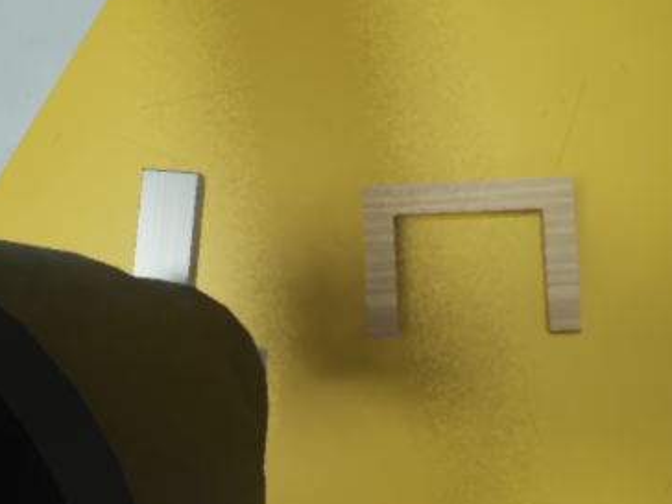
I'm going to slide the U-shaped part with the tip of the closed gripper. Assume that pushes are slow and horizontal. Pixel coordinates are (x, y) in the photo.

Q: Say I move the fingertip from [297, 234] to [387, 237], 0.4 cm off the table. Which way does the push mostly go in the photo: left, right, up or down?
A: right

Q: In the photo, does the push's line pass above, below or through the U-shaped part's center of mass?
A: Through it

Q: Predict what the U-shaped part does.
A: It slides along with almost no turn.
